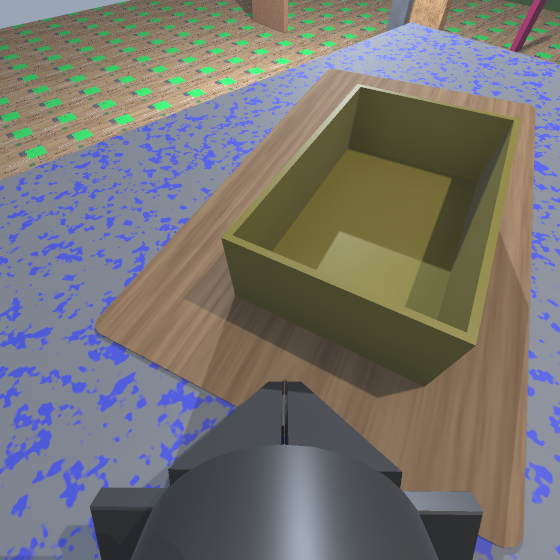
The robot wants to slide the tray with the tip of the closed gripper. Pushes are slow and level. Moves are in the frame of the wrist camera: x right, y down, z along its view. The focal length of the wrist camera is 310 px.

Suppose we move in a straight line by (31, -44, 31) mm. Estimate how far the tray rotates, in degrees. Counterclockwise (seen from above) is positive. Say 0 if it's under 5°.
0

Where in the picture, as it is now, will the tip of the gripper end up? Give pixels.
(339, 289)

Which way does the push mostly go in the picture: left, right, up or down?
up

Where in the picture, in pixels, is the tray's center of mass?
(381, 212)

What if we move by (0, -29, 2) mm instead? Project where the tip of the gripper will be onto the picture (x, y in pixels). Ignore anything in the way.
(284, 324)

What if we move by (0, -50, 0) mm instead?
(284, 278)
